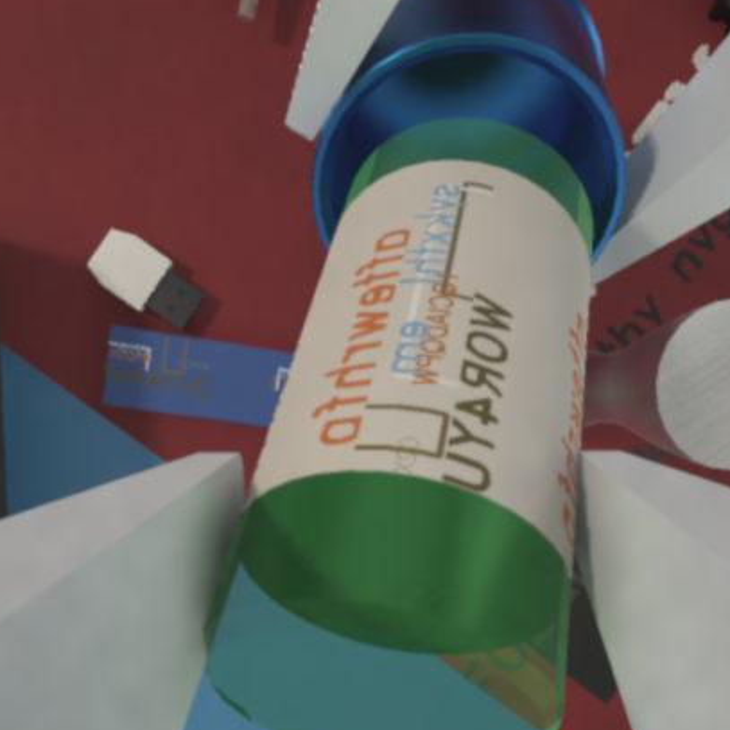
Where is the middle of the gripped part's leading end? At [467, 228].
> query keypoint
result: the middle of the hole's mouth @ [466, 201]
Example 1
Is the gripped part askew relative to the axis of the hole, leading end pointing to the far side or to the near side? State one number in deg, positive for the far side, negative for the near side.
-4.4

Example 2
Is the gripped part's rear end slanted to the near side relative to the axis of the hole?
no

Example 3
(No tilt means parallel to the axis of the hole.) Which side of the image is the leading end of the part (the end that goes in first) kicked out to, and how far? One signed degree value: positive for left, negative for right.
-9.1°

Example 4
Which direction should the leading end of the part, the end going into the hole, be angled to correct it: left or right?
left
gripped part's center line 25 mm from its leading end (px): [450, 319]
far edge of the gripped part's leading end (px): [474, 314]
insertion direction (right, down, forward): [0.02, -0.76, 0.65]
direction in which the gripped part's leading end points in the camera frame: [0.17, -0.80, 0.57]

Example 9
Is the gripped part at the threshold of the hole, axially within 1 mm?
no
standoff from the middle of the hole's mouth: 9.7 mm
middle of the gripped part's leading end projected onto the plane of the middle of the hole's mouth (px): [466, 201]
